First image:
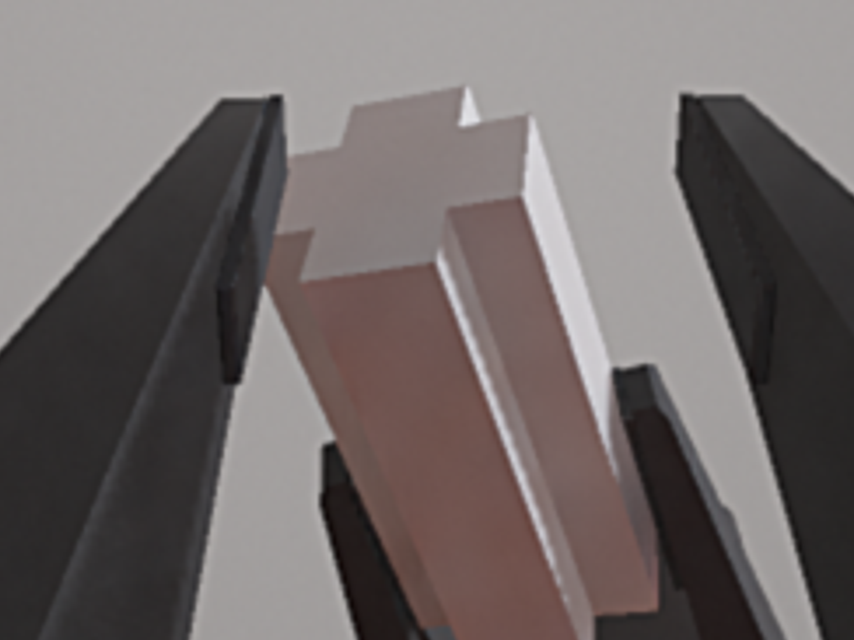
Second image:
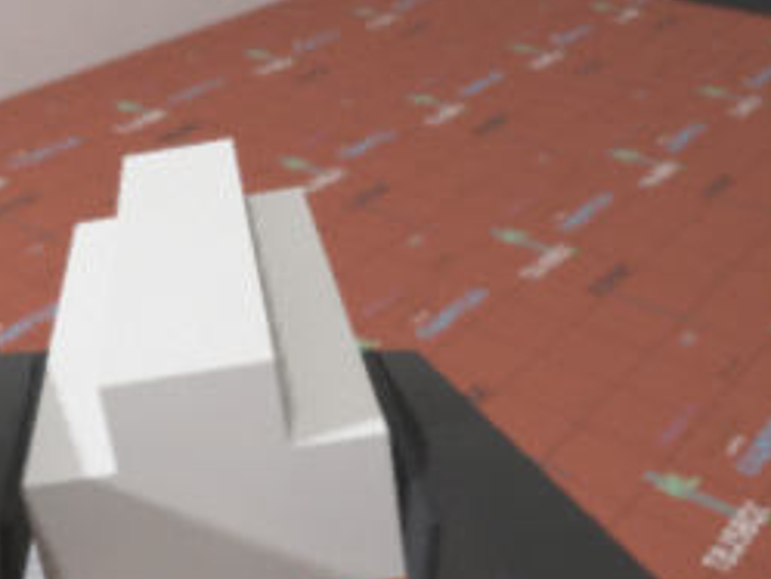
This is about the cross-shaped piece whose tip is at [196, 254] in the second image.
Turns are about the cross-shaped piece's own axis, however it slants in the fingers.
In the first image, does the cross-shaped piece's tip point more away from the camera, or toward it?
toward
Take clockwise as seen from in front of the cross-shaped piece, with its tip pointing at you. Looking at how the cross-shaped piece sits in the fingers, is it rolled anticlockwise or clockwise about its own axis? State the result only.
clockwise
